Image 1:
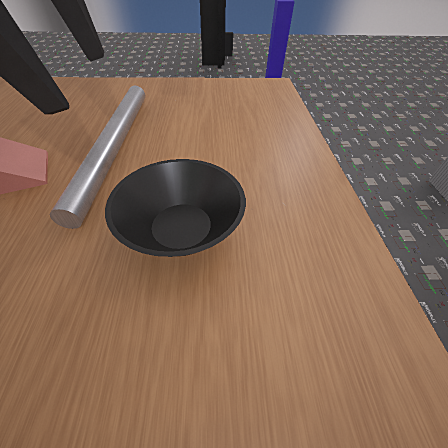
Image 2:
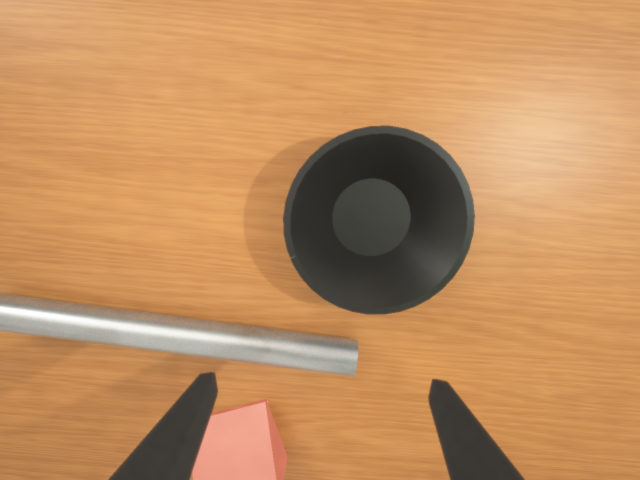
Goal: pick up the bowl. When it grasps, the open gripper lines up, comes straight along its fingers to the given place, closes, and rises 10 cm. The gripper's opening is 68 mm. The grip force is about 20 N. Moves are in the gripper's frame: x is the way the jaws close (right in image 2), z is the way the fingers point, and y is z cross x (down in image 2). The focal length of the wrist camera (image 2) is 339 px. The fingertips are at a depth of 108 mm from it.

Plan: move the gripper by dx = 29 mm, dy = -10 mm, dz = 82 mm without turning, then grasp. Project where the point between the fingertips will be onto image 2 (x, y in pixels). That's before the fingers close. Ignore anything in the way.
(380, 243)

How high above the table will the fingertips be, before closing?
18 mm

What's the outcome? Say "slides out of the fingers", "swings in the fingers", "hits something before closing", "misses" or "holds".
hits something before closing
